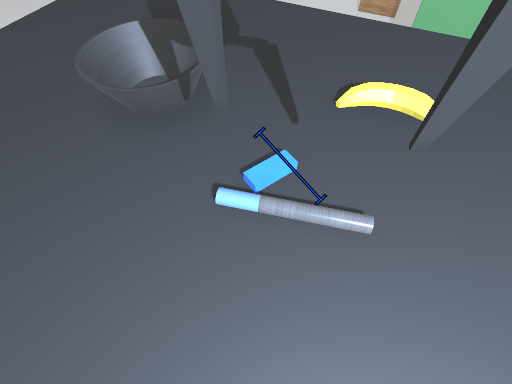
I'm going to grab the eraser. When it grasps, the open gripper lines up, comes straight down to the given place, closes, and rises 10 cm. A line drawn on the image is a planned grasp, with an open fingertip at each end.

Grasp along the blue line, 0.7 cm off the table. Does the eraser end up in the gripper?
Yes

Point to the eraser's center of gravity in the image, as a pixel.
(270, 170)
